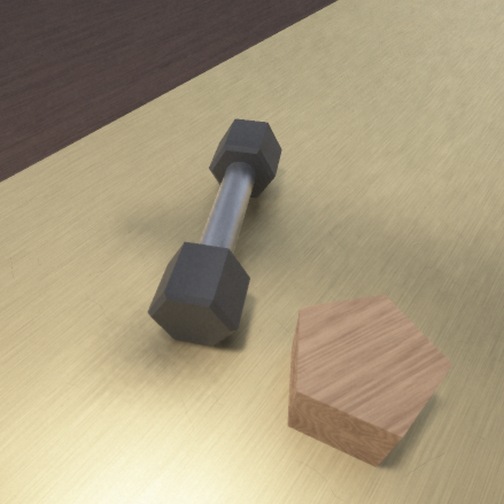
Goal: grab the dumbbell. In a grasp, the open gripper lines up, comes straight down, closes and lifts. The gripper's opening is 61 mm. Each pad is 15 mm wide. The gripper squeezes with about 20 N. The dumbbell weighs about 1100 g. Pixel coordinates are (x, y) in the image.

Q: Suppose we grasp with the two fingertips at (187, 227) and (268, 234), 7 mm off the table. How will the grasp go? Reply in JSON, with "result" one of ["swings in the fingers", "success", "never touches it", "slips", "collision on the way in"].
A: {"result": "success"}
